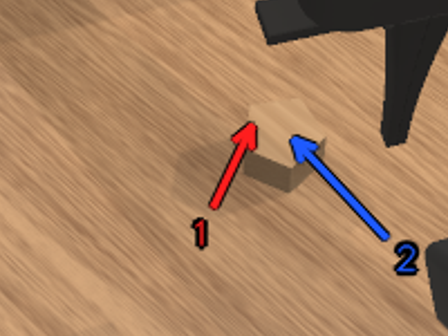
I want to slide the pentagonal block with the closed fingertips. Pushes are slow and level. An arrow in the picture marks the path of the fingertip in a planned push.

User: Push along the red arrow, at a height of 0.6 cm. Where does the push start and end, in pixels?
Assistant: From (214, 205) to (251, 127)

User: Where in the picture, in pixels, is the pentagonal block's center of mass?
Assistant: (281, 144)

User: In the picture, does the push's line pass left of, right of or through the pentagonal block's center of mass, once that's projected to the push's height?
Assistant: Left of it

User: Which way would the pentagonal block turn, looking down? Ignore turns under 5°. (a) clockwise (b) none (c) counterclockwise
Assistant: a
